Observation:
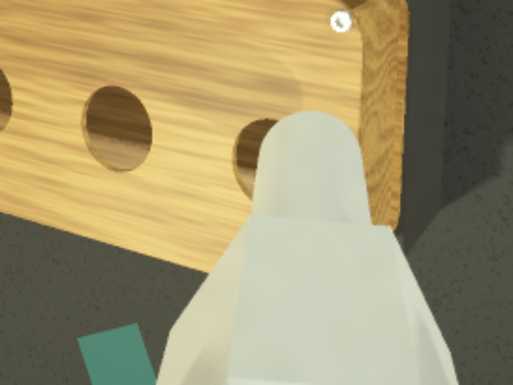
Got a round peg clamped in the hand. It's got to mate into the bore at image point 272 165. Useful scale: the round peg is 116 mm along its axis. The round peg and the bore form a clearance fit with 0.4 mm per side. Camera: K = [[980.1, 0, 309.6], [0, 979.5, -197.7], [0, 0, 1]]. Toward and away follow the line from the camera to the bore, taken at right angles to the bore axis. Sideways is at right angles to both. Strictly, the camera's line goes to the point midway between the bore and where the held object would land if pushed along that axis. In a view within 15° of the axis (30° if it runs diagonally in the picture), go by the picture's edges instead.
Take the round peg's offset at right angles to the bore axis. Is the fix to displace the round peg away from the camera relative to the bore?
Yes
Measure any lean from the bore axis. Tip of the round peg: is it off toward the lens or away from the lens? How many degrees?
Away from the lens, 20°
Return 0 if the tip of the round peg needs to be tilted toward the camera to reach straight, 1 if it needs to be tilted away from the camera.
0
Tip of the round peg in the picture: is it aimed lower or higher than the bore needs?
higher
